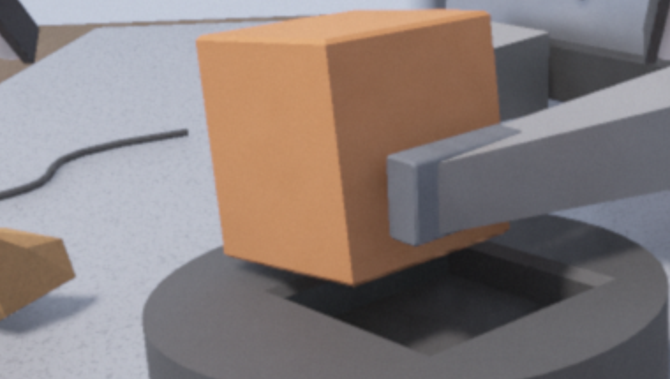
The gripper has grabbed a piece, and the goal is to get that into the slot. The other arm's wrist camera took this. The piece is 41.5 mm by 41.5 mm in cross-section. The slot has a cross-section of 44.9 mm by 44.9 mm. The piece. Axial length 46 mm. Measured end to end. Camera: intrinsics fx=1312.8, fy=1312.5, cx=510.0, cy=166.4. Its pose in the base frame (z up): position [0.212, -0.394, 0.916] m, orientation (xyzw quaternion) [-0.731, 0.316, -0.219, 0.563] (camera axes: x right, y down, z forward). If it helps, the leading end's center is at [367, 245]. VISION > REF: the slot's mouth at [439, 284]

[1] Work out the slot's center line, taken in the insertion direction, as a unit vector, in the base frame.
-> [0.00, 0.00, -1.00]
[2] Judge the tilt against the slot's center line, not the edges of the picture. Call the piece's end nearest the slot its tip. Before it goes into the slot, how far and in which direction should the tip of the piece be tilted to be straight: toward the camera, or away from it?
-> 4° away from the camera
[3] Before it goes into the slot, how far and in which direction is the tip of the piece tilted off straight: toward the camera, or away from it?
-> 4° toward the camera
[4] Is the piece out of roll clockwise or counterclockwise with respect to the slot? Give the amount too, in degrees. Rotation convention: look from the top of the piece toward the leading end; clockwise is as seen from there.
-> Counterclockwise, 1 deg
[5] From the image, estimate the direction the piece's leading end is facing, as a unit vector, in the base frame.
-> [-0.01, -0.08, -1.00]
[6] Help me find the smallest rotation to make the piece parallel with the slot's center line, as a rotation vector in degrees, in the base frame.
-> [4, 0, 0]
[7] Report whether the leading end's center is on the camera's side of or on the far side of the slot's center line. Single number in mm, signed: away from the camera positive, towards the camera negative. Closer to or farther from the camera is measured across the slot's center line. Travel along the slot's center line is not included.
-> 15.3
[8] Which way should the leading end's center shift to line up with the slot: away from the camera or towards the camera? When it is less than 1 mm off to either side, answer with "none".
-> Towards
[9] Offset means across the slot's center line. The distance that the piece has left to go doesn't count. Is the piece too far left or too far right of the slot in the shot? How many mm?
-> Left, 13.9 mm
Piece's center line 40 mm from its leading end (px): [345, 52]
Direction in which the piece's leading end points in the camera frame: [0.09, 0.97, 0.21]
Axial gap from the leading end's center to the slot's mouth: 3.8 mm
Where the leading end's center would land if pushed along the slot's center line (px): [368, 263]
